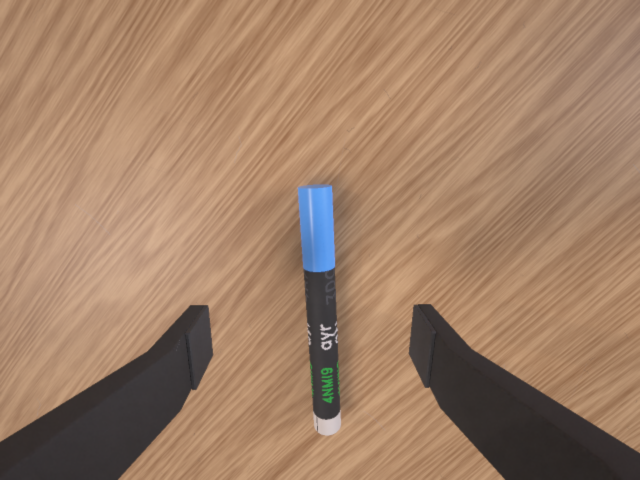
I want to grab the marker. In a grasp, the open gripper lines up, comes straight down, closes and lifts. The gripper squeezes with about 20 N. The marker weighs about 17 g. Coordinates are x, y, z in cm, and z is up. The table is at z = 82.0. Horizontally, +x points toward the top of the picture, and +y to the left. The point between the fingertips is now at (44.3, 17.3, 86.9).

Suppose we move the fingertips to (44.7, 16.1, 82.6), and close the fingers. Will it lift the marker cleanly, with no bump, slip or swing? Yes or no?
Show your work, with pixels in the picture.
Open fingertips: (258, 277) and (408, 277)
Their height above the table: 0.6 cm
Way in: clear.
The fingers overlap it by 1.0 cm from their tips.
Width at the pads: 1.6 cm
Once gripped, the pads press on it head-on.
Weight: about 17 g
Center of mass: (321, 318), 2.4 cm horizontally from the middle of where it's gripped
The pads can hold that.
Answer: Yes

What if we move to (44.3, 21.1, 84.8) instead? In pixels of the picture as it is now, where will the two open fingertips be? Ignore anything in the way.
(138, 306) and (312, 305)
